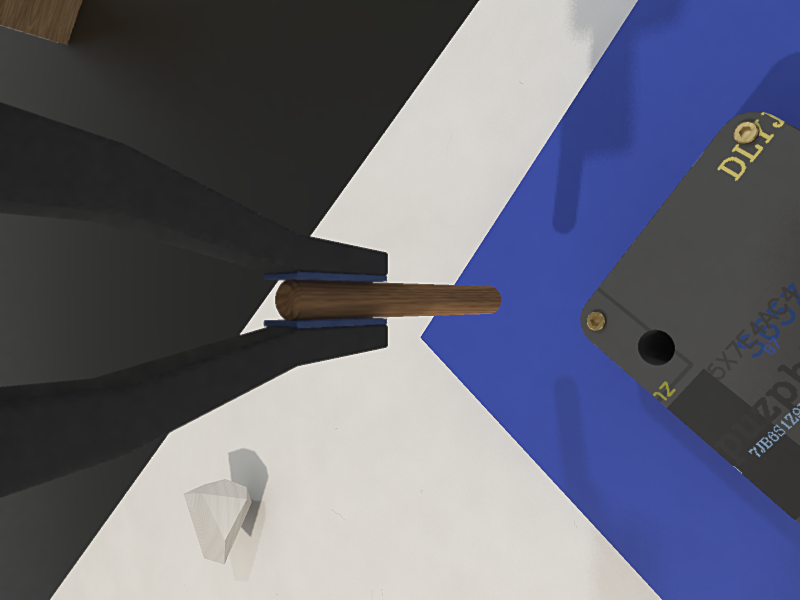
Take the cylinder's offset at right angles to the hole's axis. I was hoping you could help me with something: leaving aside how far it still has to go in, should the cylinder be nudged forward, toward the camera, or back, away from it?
forward
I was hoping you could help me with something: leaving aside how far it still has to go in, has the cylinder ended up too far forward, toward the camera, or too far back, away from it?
back
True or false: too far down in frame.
False
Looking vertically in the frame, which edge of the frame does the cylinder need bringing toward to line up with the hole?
The bottom edge
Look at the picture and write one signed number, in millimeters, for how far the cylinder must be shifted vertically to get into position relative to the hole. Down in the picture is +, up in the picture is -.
+15.3 mm
